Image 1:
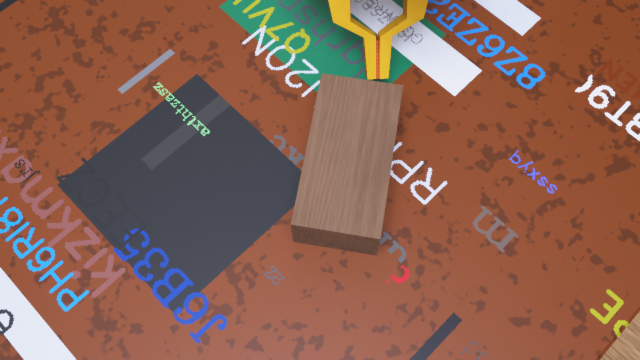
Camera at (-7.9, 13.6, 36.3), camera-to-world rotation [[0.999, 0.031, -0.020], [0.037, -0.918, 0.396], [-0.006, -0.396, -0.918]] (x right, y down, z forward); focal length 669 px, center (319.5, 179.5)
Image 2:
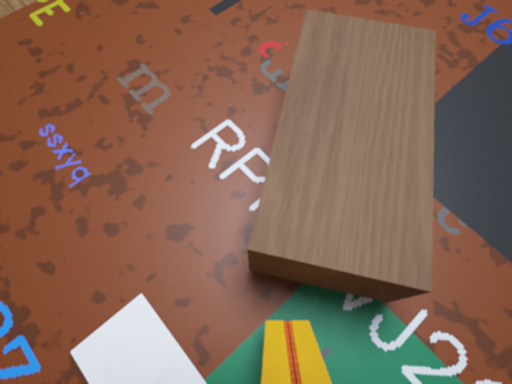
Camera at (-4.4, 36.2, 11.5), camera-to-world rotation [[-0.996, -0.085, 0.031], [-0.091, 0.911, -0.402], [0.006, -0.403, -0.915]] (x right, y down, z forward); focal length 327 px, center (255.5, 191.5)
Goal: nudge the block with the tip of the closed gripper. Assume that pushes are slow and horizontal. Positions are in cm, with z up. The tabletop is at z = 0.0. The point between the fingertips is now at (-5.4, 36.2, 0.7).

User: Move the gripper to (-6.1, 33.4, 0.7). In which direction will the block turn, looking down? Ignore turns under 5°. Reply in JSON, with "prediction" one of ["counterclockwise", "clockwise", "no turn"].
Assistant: {"prediction": "no turn"}

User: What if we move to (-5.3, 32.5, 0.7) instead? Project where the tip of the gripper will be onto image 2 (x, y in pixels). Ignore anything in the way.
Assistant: (290, 223)

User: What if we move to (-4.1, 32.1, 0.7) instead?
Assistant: (255, 207)

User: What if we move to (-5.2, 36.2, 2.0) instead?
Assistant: (283, 336)

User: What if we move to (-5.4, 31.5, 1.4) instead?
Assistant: (295, 188)
